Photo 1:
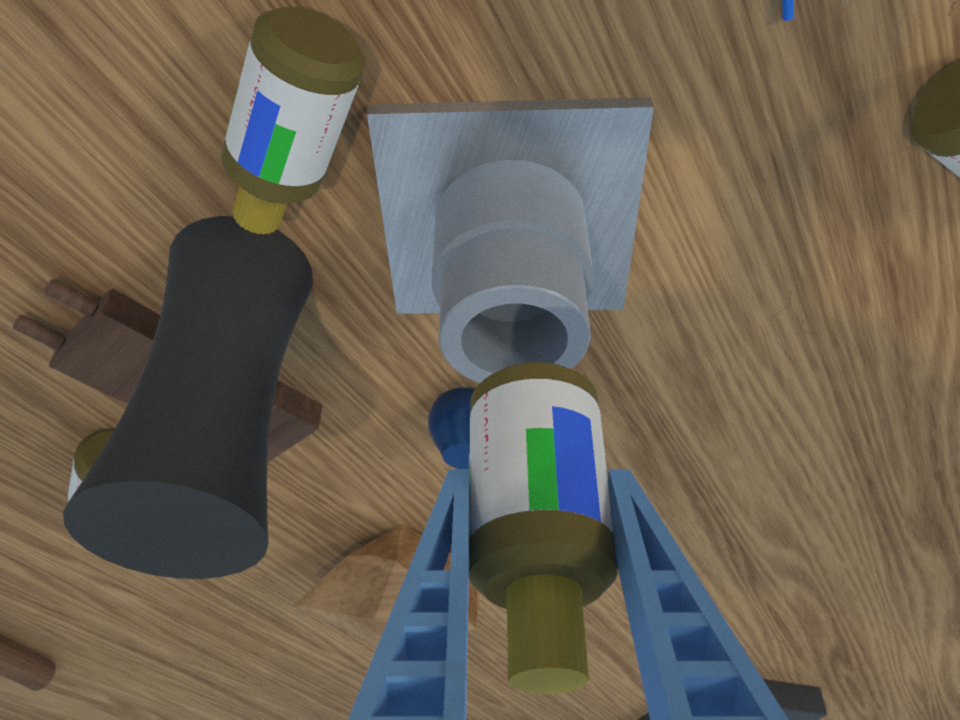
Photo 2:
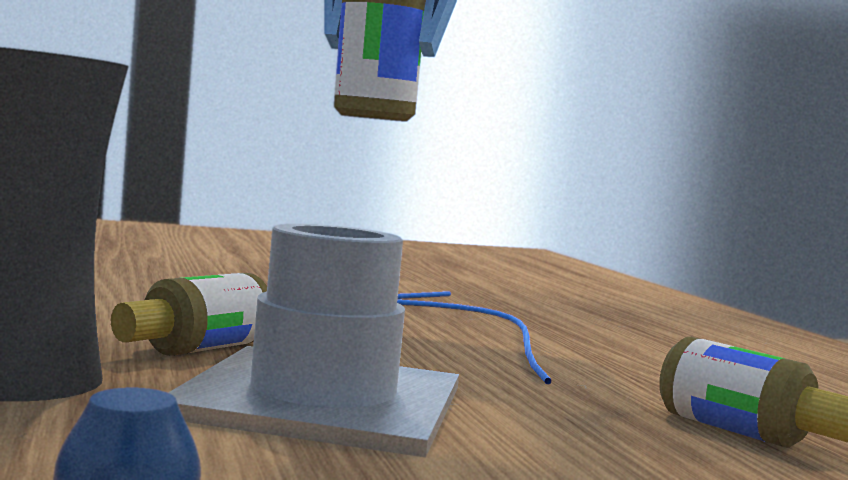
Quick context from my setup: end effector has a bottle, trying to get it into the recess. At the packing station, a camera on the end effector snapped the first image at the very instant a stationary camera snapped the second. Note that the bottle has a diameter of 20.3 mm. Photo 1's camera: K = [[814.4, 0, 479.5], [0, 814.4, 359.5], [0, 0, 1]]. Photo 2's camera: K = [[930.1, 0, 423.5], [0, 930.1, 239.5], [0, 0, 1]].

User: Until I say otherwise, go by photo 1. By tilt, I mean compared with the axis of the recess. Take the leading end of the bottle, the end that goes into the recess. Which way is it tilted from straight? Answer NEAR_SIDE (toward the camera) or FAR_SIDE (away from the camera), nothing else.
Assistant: NEAR_SIDE
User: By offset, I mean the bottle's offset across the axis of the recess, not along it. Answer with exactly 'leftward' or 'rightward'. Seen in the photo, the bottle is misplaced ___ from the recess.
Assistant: rightward
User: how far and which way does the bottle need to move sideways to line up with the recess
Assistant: 3.0 mm left
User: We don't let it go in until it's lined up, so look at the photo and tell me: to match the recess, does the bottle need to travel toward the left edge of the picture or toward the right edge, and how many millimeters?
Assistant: Toward the left edge, 3.0 mm
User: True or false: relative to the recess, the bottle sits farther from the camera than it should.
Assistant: False
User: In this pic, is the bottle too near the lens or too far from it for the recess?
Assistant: Too near
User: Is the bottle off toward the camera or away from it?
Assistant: toward
